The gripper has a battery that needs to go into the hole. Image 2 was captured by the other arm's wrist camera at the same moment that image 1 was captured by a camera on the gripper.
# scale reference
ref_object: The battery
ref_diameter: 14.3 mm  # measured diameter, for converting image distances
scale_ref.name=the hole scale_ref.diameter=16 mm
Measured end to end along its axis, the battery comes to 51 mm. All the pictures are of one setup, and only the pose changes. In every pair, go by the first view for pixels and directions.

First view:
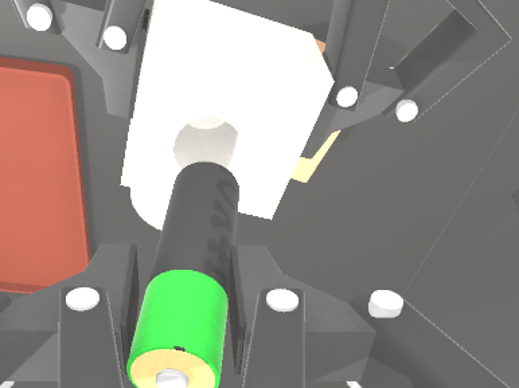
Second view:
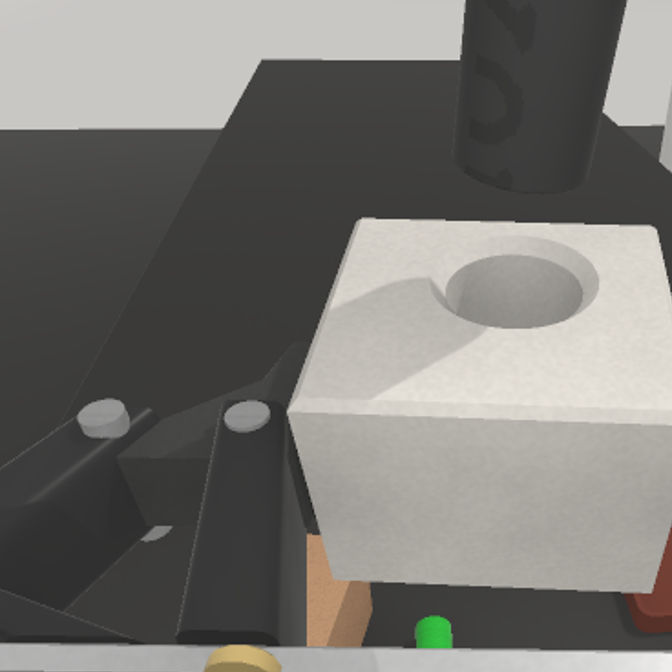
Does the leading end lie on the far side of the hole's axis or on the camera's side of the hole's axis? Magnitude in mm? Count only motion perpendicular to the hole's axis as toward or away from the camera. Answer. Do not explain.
2 mm to the far side
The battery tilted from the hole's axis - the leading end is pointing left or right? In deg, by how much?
7° right
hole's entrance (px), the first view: [208, 154]
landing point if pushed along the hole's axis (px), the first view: [205, 160]

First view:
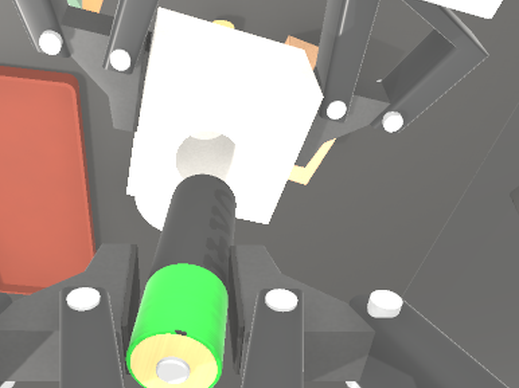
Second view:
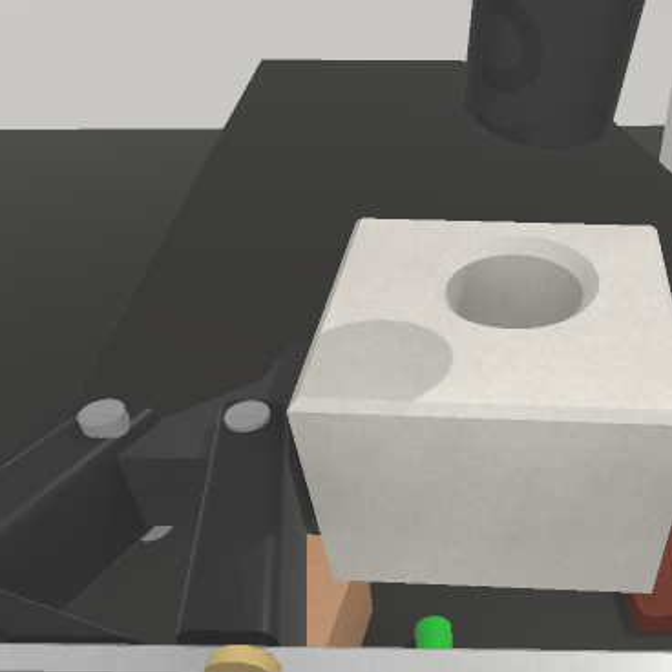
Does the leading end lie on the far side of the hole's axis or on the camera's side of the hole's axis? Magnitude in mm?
2 mm to the camera's side
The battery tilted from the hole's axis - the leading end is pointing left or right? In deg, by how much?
6° right
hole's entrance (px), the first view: [207, 164]
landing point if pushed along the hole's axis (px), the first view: [202, 159]

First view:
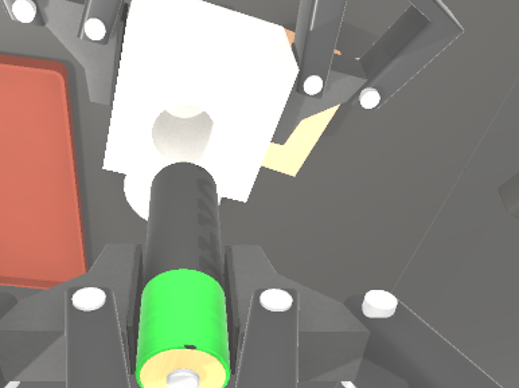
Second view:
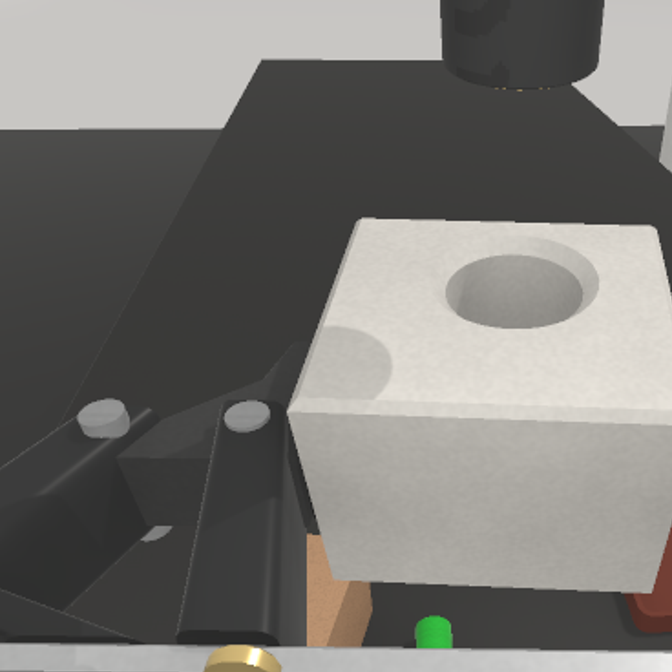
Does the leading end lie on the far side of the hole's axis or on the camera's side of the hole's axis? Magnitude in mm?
0 mm
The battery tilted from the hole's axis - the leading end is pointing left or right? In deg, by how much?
0°
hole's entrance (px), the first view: [184, 138]
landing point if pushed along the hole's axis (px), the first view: [184, 138]

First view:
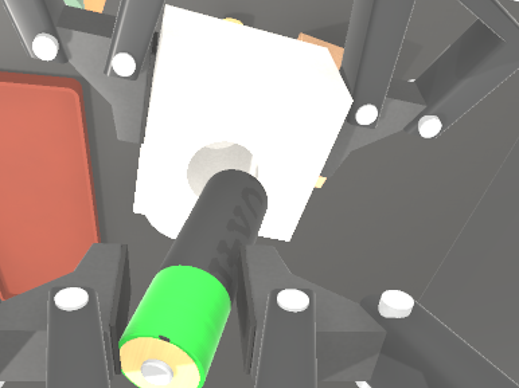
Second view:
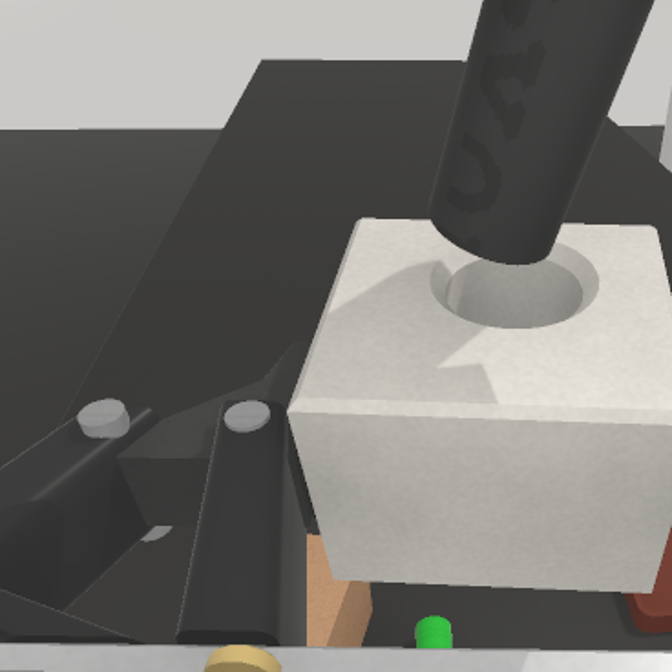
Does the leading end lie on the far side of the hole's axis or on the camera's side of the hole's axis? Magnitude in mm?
2 mm to the far side
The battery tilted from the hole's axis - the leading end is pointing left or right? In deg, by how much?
17° right
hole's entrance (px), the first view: [222, 178]
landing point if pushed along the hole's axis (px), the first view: [234, 184]

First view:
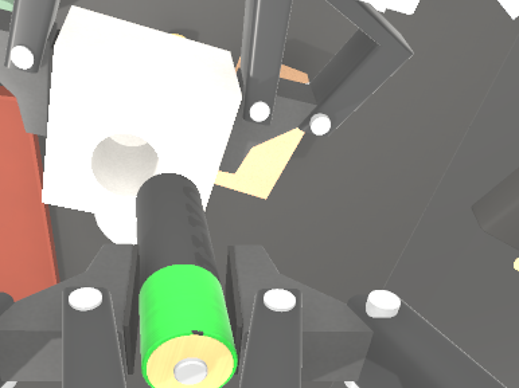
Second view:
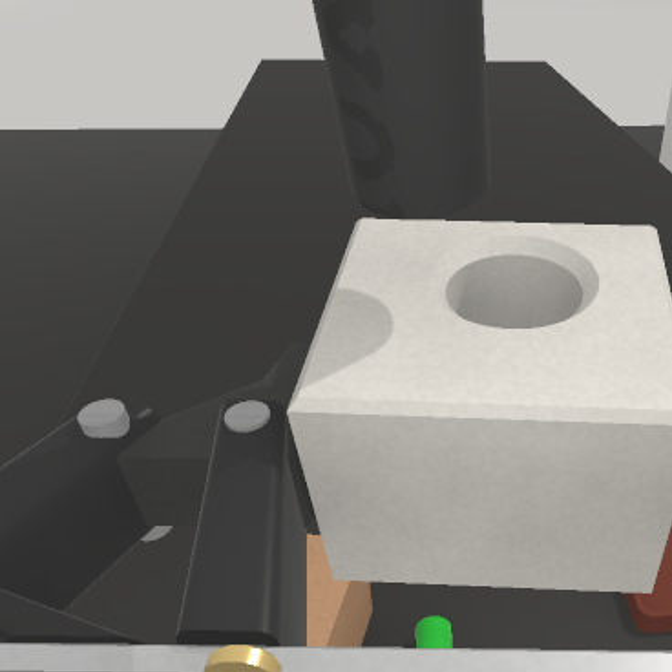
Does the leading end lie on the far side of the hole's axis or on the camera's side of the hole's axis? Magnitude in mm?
1 mm to the far side
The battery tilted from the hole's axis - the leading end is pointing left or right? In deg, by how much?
3° left
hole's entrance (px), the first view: [125, 170]
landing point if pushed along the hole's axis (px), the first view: [168, 175]
